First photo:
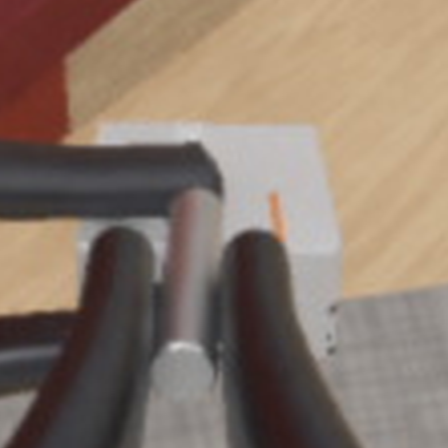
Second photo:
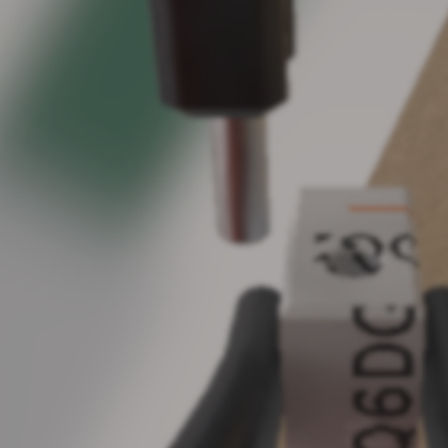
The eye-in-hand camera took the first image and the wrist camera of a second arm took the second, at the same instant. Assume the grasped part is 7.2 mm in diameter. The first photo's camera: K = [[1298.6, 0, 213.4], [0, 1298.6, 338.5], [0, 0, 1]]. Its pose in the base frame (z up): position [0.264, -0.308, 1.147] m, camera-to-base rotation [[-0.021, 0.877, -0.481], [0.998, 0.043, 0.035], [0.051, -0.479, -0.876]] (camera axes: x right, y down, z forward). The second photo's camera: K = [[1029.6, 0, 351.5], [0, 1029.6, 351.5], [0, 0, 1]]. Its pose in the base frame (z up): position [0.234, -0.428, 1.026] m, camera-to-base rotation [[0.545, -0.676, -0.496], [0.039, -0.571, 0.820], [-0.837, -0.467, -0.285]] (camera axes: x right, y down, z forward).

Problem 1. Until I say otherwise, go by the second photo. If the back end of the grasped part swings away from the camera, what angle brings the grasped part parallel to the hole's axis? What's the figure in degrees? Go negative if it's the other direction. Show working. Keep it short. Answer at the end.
Tip at (244, 233)
10 mm back along its center line: (240, 165)
If it were straight, that would be at (239, 164)
The difference has a component of 1.2 px toward the camera
At about 3.26 px/mm, that's 1.2 / 3.26 = 0.4 mm
Its back end leans asin(0.4 / 10) = 2° that way, so its tip points away from the camera
Final answer: 2
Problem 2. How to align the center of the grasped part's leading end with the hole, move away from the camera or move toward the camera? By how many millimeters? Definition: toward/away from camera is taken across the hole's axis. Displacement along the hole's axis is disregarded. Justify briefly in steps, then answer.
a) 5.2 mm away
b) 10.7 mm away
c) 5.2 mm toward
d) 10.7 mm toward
The second photo: tip at (244, 233), hole at (354, 261)
The first photo: tip at (197, 213), hole at (165, 307)
Let g be the gap along the axis, d the offset away from the second photo's camera, and s the offset to the right in the second photo
s ≈ -14.6 mm
In the second photo it looks 3.8 mm out along the axis: 0.87 g + 0.5 d + 0.03 s = 3.8
In the first photo it looks 3.5 mm across the axis (right is positive): 0.99 d + 0.11 s = 3.5
Solving: g = 1.9 mm, d = 5.2 mm
Final answer: c
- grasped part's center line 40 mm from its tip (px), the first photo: (182, 368)
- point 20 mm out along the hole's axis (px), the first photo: (161, 380)
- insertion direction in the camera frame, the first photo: [-0.01, -0.47, 0.88]
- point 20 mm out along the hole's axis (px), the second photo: (354, 118)
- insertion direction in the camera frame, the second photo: [0.00, 0.82, 0.57]
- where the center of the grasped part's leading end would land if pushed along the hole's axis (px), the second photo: (244, 245)
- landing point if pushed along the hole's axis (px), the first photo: (197, 207)
